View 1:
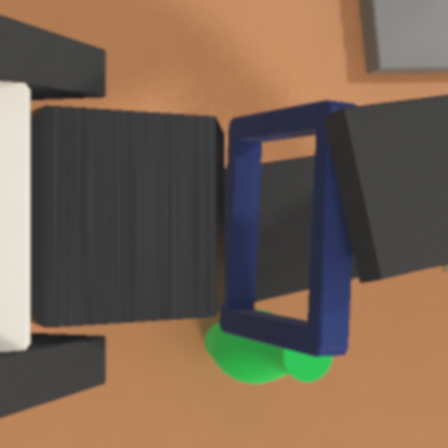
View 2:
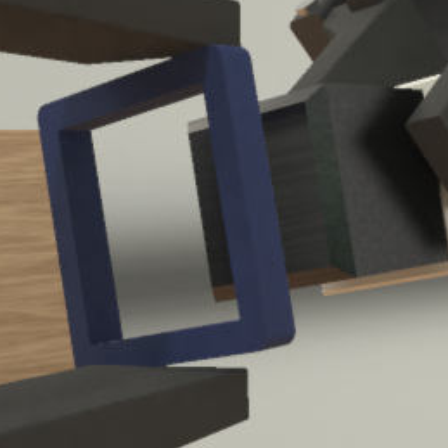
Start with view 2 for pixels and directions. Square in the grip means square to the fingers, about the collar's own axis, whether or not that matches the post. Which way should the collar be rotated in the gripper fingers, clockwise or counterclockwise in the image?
Clockwise
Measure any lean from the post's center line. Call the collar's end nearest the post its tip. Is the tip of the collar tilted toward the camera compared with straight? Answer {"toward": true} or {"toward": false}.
{"toward": true}
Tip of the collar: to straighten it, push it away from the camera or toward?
Away
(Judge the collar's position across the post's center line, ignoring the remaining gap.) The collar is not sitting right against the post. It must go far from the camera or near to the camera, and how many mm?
Near to the camera, by 1 mm.
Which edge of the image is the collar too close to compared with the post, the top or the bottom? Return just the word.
bottom
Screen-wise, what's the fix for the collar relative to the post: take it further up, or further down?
Take it further up on the screen.
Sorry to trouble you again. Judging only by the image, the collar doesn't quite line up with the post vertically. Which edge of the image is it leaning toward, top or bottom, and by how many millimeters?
Bottom, 2 mm
